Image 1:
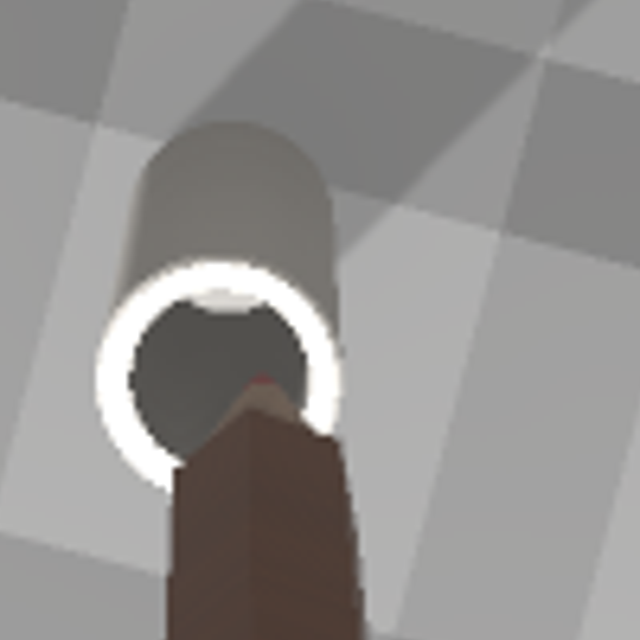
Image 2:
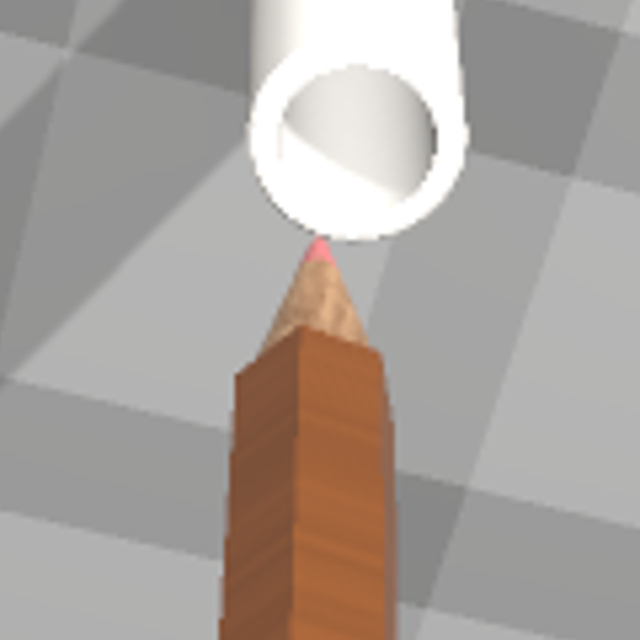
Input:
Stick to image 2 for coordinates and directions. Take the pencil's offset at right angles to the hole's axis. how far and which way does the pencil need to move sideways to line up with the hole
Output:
2.7 mm right
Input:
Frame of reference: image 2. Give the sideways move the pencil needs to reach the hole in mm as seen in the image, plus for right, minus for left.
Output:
+2.7 mm
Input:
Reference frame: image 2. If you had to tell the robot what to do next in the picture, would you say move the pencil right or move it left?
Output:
I'd say move it right.
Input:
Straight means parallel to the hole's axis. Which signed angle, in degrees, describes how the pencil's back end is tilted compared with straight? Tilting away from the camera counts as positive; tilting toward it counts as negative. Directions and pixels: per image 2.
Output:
-2°
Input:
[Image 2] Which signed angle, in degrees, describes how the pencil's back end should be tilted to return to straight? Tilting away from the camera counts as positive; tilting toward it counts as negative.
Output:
+2°
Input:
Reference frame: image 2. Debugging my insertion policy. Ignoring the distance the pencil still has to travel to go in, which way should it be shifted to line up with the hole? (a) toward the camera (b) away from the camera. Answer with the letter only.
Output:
a
